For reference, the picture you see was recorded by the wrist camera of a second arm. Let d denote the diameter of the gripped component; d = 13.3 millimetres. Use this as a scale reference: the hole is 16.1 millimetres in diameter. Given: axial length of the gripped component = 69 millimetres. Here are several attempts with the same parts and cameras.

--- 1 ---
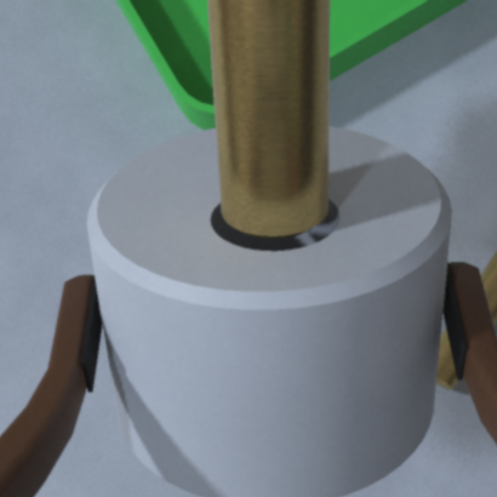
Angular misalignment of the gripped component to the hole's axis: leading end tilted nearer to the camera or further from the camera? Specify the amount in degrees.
0°
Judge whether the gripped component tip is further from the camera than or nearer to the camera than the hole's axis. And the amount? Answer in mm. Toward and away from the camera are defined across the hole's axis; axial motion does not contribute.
0 mm

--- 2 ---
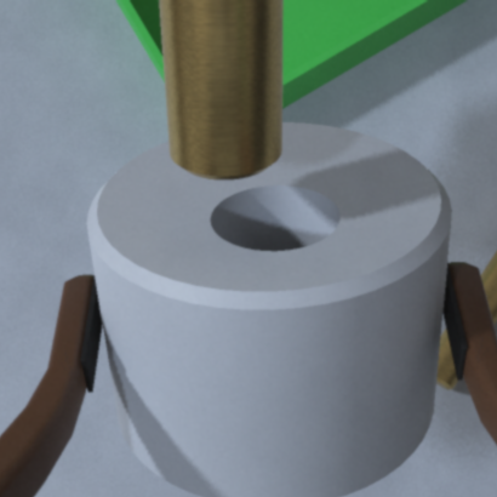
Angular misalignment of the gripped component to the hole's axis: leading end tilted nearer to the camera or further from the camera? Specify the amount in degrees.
0°
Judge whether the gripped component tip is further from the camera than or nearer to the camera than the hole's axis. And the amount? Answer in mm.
Nearer, 1 mm

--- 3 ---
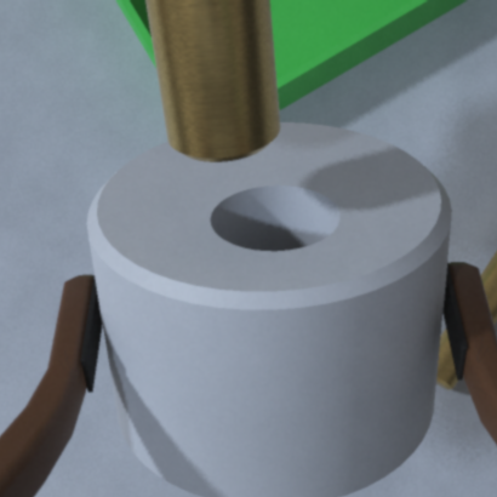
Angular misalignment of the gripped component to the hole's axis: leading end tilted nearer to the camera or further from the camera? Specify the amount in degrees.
0°
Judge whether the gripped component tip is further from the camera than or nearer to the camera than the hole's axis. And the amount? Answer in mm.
0 mm

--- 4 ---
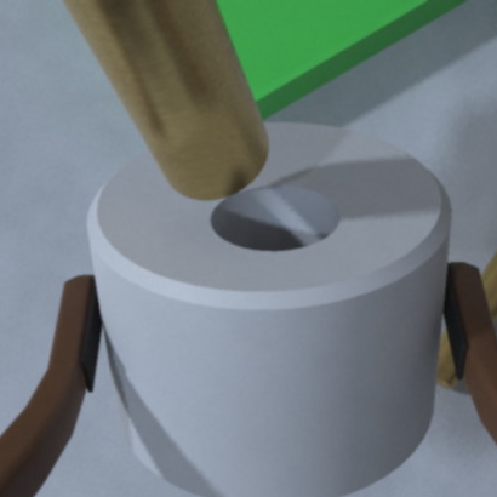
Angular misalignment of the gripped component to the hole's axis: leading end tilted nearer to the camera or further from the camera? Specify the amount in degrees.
Further, 29°
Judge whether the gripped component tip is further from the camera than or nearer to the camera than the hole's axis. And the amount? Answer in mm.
Further, 1 mm

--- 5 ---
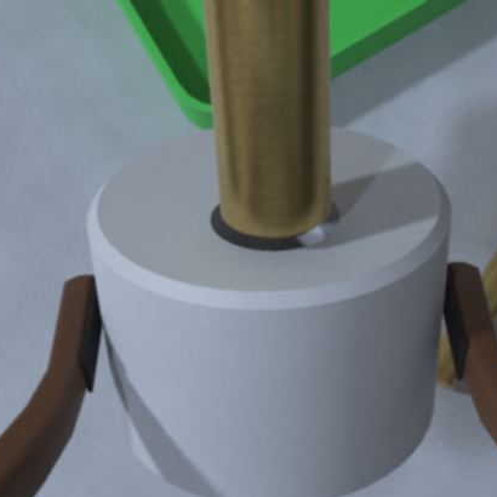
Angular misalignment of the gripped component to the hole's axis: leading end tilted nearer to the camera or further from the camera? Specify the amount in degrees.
0°
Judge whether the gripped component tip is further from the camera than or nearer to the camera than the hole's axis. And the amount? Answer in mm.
Nearer, 3 mm

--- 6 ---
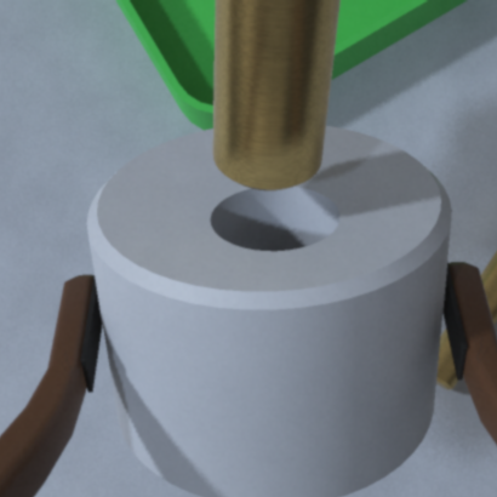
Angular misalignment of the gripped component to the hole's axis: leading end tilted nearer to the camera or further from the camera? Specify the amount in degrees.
Further, 10°
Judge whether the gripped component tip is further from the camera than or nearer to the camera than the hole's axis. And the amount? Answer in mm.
Further, 2 mm

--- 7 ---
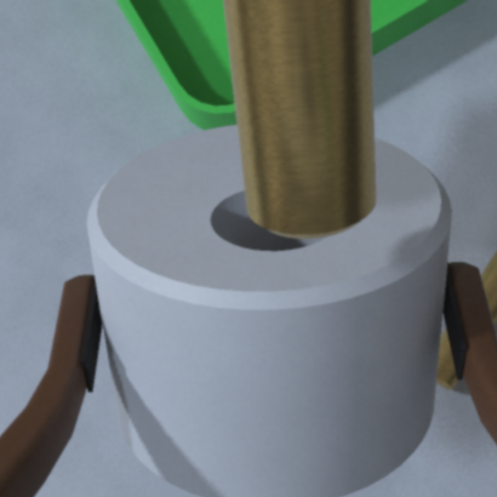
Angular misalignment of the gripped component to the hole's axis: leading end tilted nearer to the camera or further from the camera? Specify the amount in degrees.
Nearer, 2°
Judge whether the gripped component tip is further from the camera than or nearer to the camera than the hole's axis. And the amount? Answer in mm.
Nearer, 18 mm

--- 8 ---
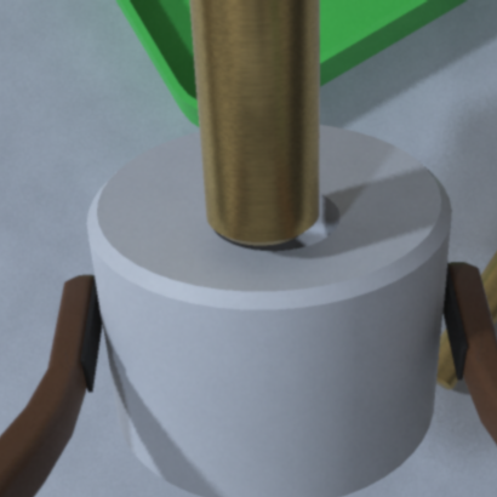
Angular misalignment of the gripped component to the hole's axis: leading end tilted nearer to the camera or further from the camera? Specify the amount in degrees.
0°
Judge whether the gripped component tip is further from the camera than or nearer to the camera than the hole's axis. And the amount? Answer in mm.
Nearer, 6 mm
